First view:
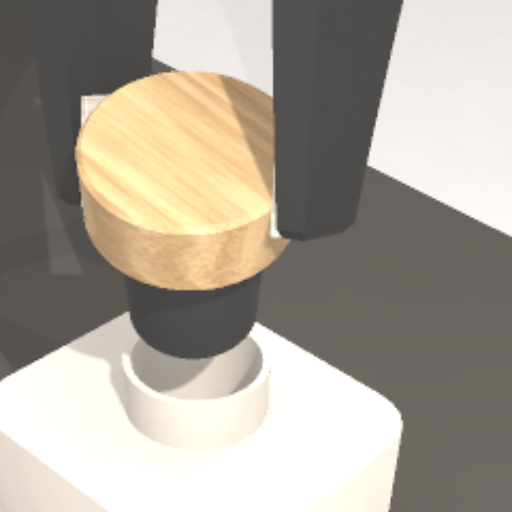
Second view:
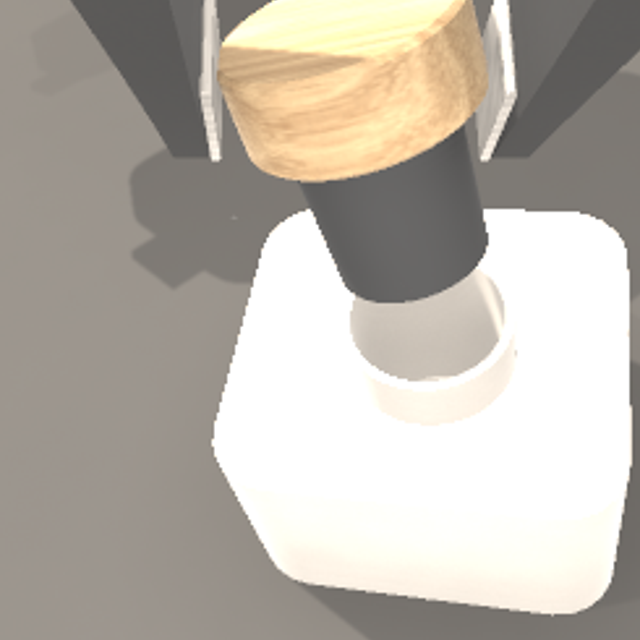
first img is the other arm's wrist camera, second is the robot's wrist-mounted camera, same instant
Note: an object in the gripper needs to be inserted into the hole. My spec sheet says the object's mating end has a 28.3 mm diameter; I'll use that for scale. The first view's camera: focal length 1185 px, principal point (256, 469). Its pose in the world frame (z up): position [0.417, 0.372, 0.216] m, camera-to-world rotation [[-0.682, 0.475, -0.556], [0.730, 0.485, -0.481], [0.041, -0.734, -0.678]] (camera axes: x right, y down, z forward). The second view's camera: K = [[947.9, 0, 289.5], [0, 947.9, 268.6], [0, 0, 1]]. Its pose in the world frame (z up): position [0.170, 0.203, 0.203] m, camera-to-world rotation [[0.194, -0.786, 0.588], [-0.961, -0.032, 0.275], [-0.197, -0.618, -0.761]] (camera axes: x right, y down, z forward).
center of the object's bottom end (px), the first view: (193, 307)
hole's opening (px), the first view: (196, 358)
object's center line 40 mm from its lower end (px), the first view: (189, 166)
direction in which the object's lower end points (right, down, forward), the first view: [-0.03, 0.51, 0.86]
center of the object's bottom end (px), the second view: (412, 253)
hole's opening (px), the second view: (426, 315)
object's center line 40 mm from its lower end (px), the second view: (344, 47)
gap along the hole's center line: 15 mm
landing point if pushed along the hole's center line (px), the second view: (420, 304)
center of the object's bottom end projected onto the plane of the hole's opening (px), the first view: (193, 365)
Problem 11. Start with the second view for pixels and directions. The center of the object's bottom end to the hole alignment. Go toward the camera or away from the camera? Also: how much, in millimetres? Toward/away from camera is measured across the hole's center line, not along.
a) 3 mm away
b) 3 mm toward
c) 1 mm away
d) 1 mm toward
b
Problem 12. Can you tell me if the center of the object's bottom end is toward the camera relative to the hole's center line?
no
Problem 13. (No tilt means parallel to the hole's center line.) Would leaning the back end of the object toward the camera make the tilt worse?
No
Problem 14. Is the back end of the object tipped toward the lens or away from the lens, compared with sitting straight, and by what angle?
Away from the lens, 15°
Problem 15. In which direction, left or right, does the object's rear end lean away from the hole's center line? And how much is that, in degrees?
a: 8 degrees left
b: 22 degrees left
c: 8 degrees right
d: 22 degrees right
a
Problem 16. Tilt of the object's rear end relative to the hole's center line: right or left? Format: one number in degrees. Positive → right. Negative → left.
-8
